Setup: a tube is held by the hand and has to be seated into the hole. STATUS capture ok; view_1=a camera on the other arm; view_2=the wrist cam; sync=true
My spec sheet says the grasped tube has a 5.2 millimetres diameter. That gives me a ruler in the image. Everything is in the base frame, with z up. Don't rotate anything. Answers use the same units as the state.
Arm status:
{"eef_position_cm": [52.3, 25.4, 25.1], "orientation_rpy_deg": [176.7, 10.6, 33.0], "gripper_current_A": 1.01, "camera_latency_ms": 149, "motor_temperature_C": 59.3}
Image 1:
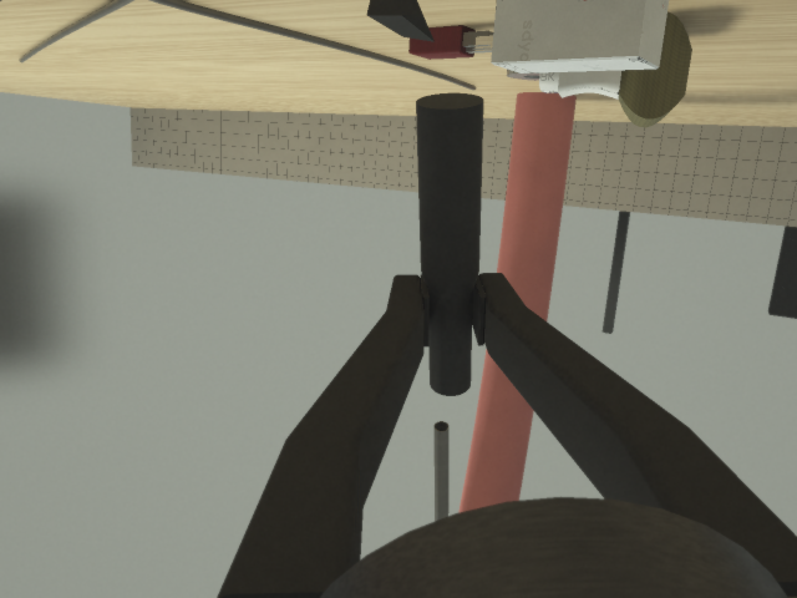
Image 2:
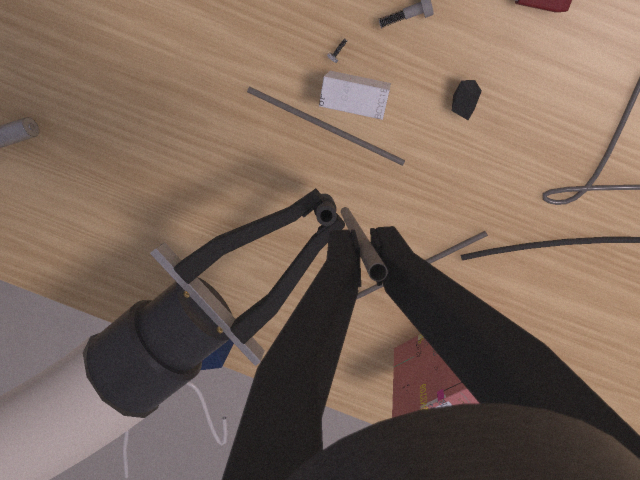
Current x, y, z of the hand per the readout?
[52.3, 25.4, 25.1]
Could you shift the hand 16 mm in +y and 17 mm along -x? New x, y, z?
[50.6, 27.0, 25.1]
